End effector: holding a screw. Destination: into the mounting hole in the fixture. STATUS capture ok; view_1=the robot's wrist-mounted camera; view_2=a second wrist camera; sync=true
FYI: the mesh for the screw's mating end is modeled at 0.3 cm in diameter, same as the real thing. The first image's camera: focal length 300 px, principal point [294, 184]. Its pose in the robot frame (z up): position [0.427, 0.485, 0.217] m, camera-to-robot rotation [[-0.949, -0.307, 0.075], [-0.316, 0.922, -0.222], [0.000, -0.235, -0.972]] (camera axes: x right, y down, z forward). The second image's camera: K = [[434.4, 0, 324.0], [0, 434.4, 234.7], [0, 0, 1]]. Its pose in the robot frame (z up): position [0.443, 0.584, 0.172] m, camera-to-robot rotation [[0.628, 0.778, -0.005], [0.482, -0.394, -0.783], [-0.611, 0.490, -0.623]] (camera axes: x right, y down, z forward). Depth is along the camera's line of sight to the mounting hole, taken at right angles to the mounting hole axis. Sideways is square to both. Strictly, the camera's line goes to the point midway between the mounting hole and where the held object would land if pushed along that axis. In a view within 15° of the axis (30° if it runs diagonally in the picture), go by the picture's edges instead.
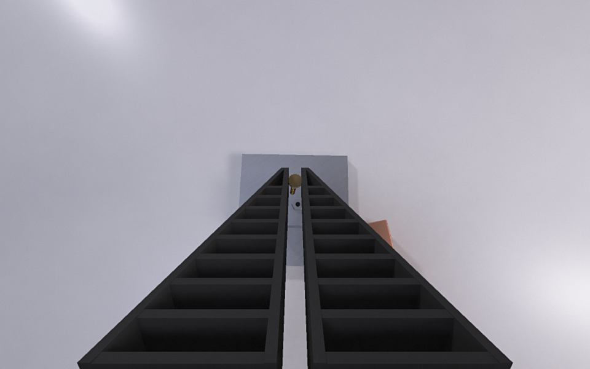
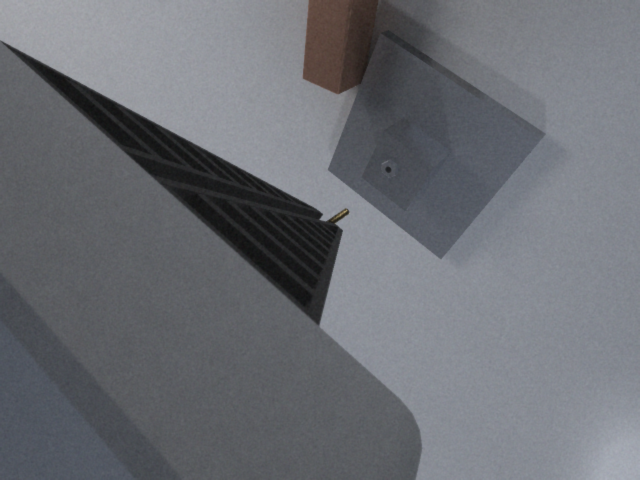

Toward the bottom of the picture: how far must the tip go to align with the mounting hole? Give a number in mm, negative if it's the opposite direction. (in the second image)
-3.3
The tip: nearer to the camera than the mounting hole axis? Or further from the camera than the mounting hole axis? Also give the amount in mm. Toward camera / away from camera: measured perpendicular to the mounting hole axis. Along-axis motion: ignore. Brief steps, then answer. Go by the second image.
Tip at [347, 211], mounting hole at [388, 169]
Gap along the axis ≈ 38.1 mm
Pushed straight in, it lands at [393, 174]
Its miss has a component of 1.7 px nearer to the camera
Scale that way ≈ 1.67 px/mm
Offset = 1.7 / 1.67 = 1.0 mm
Answer: 1.0 mm nearer
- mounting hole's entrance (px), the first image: [297, 204]
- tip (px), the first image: [292, 192]
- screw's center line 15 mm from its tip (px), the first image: [294, 184]
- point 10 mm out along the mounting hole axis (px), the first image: [297, 201]
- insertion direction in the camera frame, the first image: [0.00, 0.23, 0.97]
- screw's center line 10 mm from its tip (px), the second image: [330, 222]
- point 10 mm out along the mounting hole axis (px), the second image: [377, 178]
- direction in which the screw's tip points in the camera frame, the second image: [0.68, -0.48, 0.55]
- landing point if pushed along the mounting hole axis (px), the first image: [292, 203]
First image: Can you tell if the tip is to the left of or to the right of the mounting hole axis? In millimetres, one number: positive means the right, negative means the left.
-3.5
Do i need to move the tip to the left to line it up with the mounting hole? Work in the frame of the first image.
no
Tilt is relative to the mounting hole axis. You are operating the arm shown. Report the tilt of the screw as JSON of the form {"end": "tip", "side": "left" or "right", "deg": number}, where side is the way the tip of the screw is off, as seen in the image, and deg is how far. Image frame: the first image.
{"end": "tip", "side": "left", "deg": 4}
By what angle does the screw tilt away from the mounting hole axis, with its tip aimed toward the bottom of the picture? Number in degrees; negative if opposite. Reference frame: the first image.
4
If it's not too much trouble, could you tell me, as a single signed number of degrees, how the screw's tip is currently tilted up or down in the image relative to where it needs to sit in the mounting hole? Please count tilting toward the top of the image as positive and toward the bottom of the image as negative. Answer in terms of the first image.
-4°
